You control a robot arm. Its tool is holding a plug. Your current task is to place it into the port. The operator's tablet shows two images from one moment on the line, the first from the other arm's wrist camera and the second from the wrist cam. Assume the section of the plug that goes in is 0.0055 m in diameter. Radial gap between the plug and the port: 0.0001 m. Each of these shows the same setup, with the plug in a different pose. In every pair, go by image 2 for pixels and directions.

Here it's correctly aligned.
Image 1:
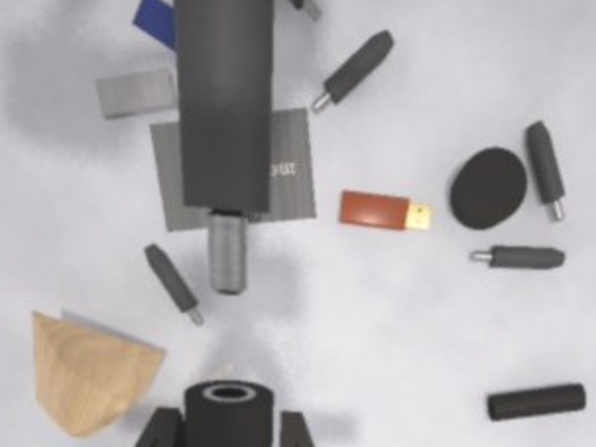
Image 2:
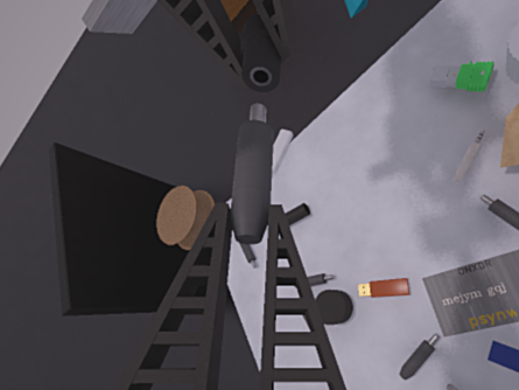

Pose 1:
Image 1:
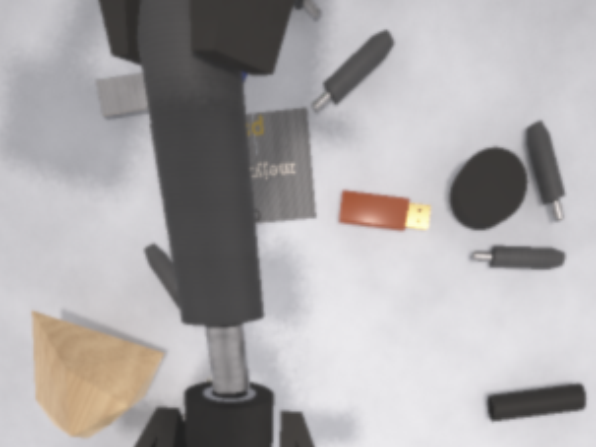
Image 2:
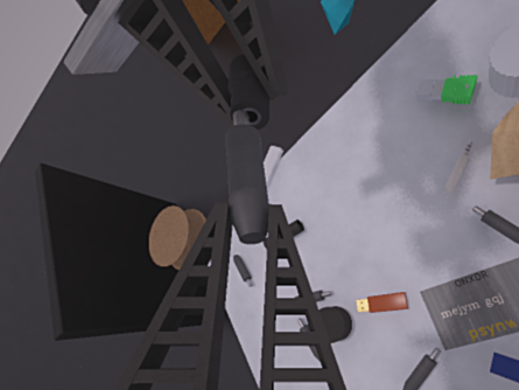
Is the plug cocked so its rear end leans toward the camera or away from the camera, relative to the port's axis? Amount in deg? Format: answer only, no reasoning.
Toward, 4°
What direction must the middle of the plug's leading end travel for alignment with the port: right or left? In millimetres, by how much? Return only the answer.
Right, 3.3 mm
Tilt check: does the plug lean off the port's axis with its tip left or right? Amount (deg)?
Left, 6°
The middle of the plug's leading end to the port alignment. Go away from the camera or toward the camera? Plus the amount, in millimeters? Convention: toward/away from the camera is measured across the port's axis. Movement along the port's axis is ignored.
Away, 1.7 mm
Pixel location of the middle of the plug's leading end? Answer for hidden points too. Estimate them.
x=240, y=114
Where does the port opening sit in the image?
x=250, y=116
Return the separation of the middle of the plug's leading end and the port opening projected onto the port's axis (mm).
1.3 mm

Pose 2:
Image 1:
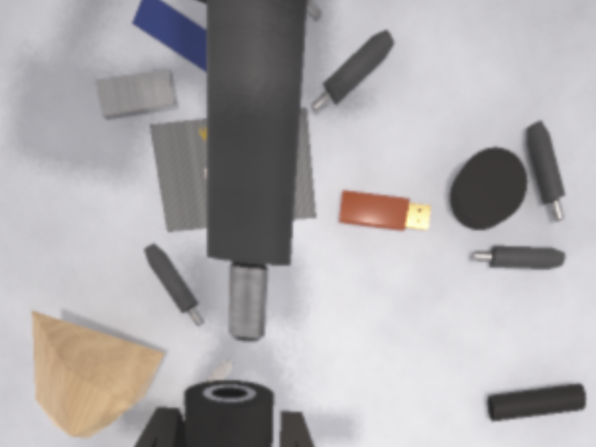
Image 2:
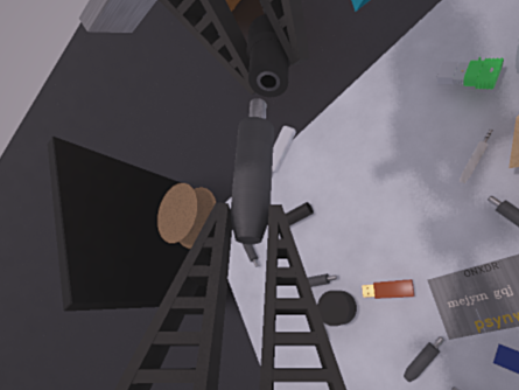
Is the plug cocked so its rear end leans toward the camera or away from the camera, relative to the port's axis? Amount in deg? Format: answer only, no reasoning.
Away, 2°
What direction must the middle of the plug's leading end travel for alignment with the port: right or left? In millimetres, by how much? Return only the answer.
Right, 3.0 mm
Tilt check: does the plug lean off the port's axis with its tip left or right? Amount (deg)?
0°
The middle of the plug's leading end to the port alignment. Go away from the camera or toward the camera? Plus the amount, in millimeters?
Toward, 1.1 mm
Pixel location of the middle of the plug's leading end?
x=258, y=102
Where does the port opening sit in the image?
x=268, y=81
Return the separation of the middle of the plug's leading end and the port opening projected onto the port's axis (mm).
9.1 mm

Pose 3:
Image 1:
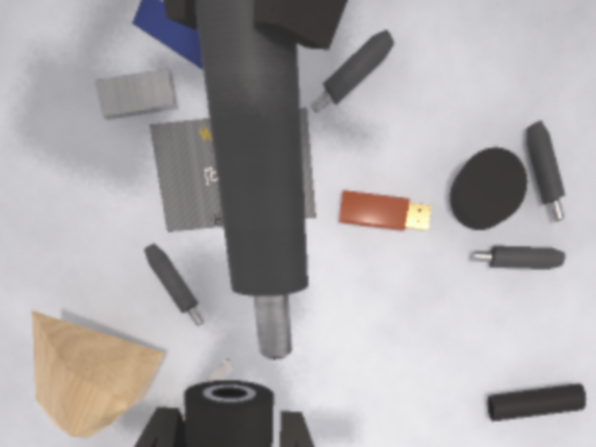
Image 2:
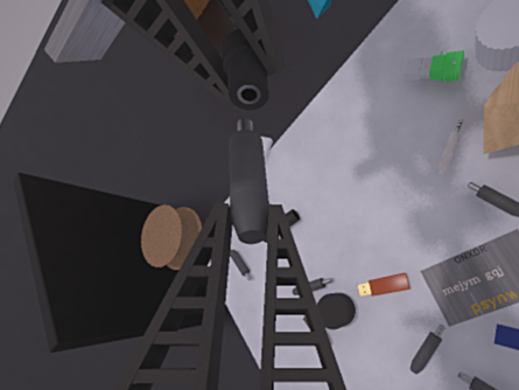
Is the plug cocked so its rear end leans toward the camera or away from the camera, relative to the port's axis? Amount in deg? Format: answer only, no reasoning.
Toward, 9°
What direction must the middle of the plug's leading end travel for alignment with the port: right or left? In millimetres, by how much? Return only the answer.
Right, 2.3 mm
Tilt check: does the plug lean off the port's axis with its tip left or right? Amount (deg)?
0°
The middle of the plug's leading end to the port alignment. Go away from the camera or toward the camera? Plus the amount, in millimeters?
Toward, 7.8 mm
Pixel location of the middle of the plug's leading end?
x=244, y=123
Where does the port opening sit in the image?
x=249, y=94
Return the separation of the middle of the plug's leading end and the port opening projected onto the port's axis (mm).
5.5 mm

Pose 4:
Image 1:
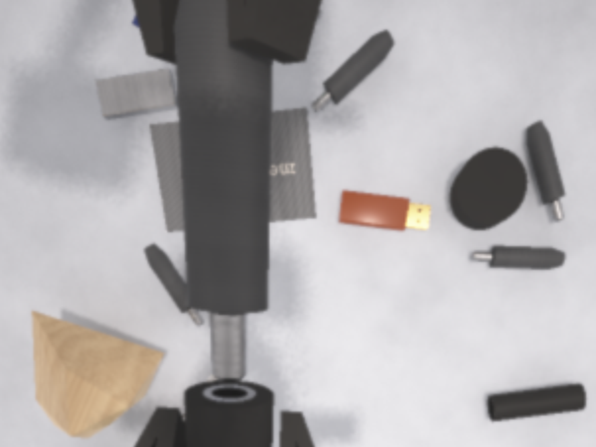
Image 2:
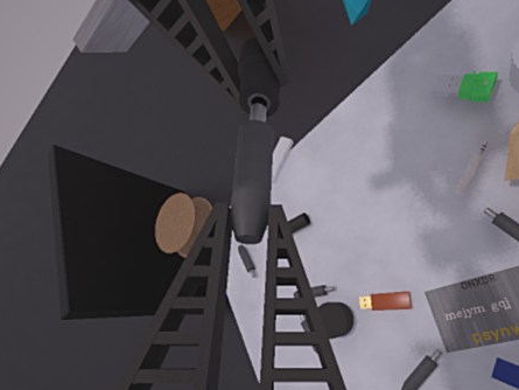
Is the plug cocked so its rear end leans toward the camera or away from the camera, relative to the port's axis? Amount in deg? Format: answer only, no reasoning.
0°
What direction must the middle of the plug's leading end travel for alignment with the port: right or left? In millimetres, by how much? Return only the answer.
Right, 0.1 mm
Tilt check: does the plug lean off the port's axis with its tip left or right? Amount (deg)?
0°
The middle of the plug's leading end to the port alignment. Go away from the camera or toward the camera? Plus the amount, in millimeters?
Away, 0.1 mm
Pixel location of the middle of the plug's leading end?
x=258, y=107
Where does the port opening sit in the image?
x=259, y=102
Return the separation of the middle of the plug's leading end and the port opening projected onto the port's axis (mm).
2.5 mm

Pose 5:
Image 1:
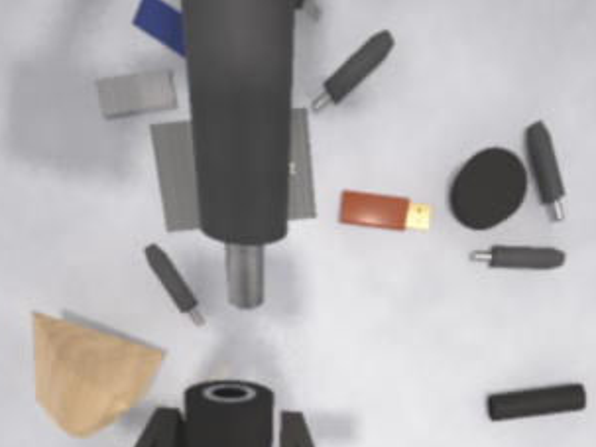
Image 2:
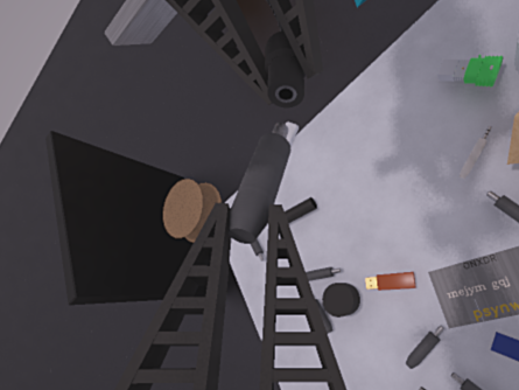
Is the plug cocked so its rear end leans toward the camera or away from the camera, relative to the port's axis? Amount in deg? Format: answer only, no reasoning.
Toward, 14°
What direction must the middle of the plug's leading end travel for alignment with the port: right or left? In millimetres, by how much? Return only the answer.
Right, 1.3 mm
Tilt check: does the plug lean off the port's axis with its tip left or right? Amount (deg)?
Right, 12°
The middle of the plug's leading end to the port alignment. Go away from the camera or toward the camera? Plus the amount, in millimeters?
Toward, 2.3 mm
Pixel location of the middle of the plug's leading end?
x=282, y=127
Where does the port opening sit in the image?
x=285, y=94
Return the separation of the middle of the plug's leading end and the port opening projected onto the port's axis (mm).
13.8 mm
